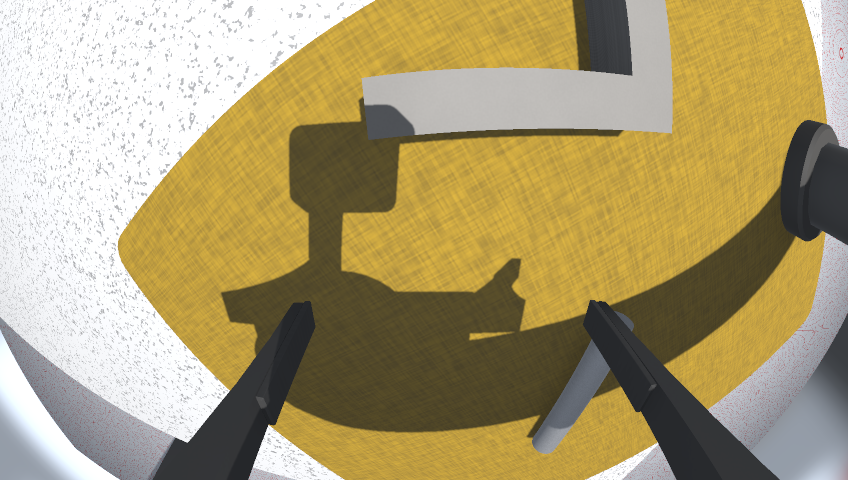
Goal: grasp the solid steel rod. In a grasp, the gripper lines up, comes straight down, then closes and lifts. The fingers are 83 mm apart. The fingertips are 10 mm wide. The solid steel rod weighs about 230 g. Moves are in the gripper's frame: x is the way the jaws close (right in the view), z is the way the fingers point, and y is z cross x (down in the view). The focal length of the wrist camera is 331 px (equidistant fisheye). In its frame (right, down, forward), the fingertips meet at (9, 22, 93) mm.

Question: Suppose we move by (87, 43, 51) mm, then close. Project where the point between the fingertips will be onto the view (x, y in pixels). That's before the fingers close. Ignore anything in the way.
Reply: (600, 320)

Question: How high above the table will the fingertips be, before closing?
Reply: 4 mm

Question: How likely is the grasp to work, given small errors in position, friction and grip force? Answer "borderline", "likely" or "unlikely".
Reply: likely
